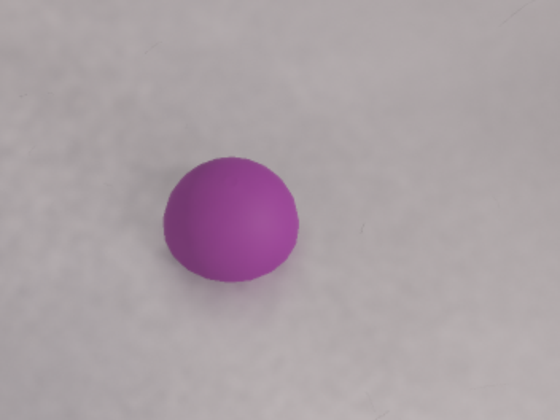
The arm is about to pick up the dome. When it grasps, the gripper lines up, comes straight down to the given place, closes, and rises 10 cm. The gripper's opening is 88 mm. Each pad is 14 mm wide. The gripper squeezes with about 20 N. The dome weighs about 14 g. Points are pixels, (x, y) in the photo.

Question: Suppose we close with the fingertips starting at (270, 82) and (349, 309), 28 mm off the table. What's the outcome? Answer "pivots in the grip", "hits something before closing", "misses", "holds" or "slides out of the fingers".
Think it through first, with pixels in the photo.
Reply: Way in: clear.
Between the pads: nothing. They close 10 mm short of it.
Answer: misses
